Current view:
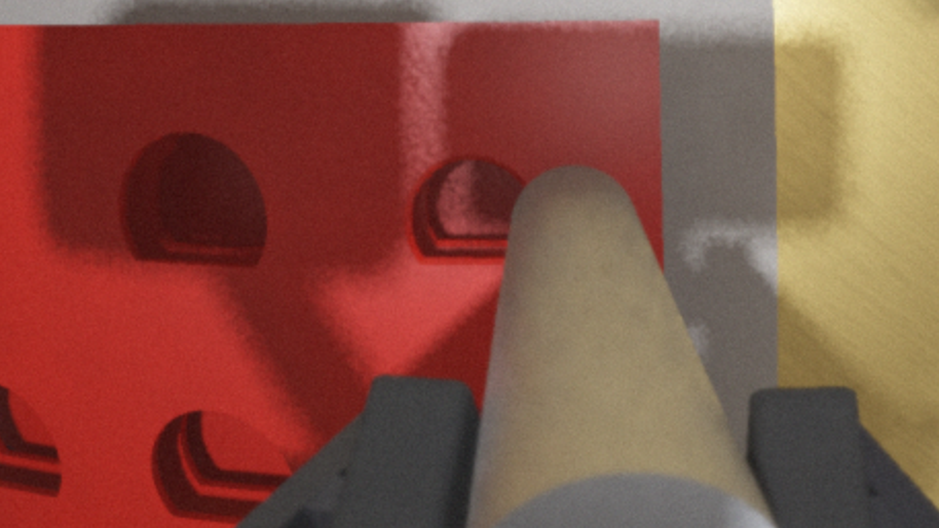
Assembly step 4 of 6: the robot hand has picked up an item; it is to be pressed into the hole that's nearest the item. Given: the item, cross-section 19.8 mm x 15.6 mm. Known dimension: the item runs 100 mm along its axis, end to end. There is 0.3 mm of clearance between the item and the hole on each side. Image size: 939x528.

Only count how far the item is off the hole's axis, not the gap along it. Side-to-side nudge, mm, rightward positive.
-17 mm
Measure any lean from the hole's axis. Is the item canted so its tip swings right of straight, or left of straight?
Left
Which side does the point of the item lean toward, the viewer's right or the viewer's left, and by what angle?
The viewer's left, 3°
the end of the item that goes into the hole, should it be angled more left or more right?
right
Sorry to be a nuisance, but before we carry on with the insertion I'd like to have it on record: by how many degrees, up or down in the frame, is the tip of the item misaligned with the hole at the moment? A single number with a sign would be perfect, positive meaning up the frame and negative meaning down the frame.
+3°
